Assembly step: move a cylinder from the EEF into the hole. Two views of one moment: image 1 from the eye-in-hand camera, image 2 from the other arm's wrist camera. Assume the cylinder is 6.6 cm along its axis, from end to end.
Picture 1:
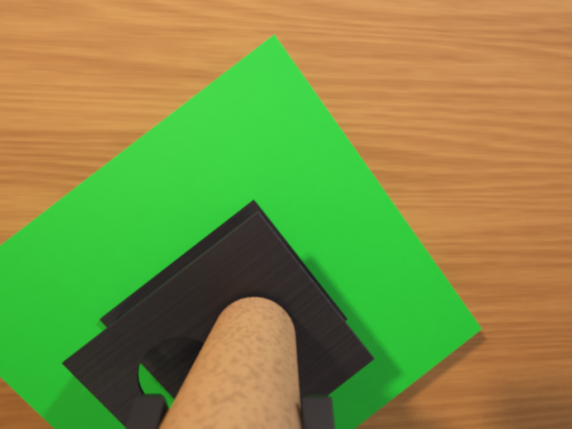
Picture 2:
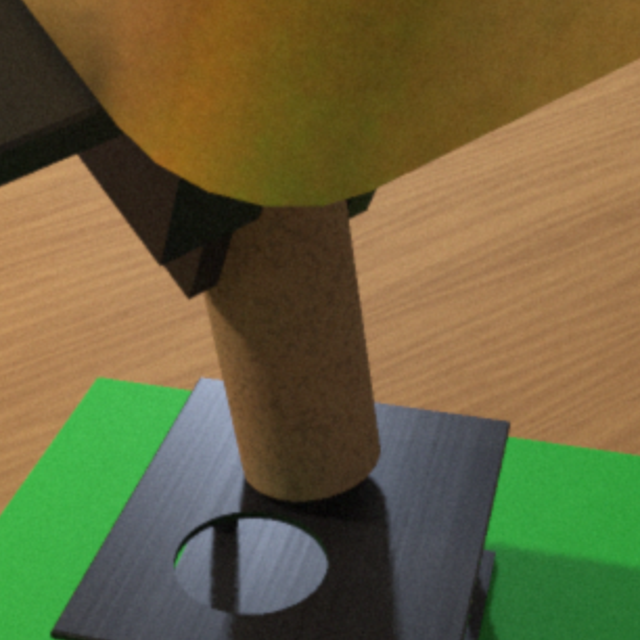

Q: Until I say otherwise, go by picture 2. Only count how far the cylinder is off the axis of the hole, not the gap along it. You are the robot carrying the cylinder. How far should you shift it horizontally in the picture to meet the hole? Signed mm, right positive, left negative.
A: -10 mm
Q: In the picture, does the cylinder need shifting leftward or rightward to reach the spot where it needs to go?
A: It needs shifting leftward.
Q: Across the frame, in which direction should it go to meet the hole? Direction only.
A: left
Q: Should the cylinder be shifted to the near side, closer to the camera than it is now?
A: Yes
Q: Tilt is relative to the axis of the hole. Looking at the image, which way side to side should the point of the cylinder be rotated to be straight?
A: Left
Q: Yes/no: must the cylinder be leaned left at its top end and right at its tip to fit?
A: no
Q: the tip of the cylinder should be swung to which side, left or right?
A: left
